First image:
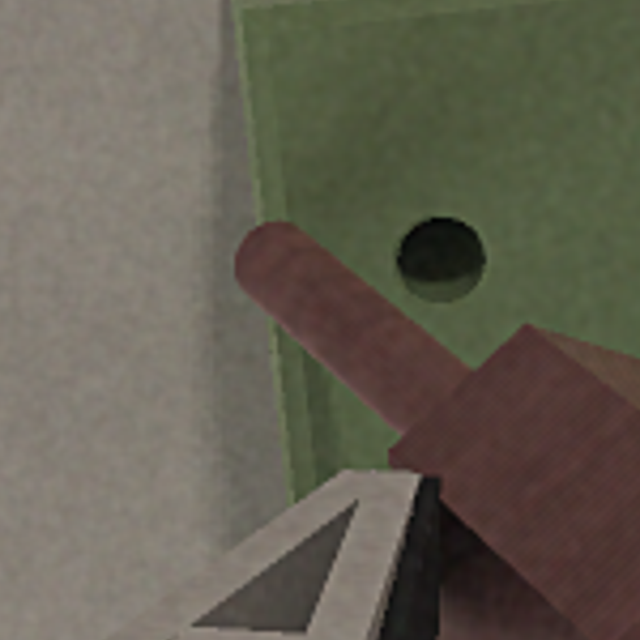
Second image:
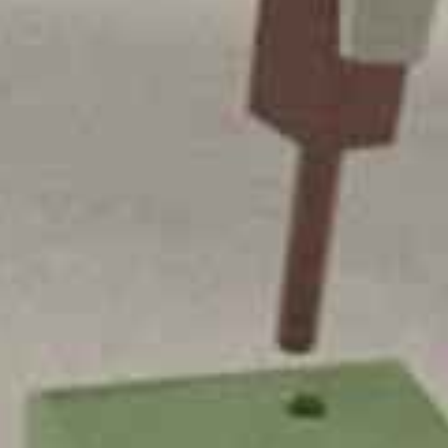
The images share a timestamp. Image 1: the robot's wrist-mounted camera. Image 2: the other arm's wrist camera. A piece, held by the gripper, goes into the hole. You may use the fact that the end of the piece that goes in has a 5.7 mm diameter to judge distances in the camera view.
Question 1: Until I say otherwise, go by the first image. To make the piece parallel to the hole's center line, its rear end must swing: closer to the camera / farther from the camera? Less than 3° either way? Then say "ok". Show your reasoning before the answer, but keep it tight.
Tip at [271, 259]
50 mm back along its center line: [621, 562]
If it were straight, that would be at [326, 540]
The difference has a component of 124.5 px farther from the camera
At about 18.92 px/mm, that's 124.5 / 18.92 = 6.6 mm
Its rear end leans asin(6.6 / 50) = 8° that way, so its tip points closer to the camera
Final answer: Closer

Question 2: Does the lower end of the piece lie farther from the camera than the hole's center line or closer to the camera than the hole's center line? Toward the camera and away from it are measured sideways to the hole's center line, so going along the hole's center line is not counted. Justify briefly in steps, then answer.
The first image: tip at [271, 259], hole at [442, 262]
The second image: tip at [295, 342], hole at [305, 405]
Let g be the gap along the axis, d the offset away from the first image's camera, and s the offset to the right in the first image
s ≈ -10.9 mm
In the first image it looks -4.2 mm out along the axis: 0.3 g + 0.95 d + 0.08 s = -4.2
In the second image it looks 8.1 mm out along the axis: 0.87 g - 0.26 d - 0.41 s = 8.1
Solving: g = 2.9 mm, d = -4.4 mm
Final answer: Closer

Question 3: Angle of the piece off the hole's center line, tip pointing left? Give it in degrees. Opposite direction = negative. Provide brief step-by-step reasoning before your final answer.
Tip at [271, 259]
50 mm back along its center line: [621, 562]
If it were straight, that would be at [326, 540]
The difference has a component of 276.7 px right
At about 19.66 px/mm, that's 276.7 / 19.66 = 14.1 mm
Its rear end leans asin(14.1 / 50) = 16° that way, so its tip points left
Final answer: 16
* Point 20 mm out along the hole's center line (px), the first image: [478, 355]
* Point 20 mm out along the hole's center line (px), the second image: [318, 265]
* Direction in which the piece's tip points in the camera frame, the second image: [-0.24, 0.65, 0.72]
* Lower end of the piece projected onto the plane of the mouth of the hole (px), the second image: [293, 361]
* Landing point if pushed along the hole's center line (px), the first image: [268, 247]
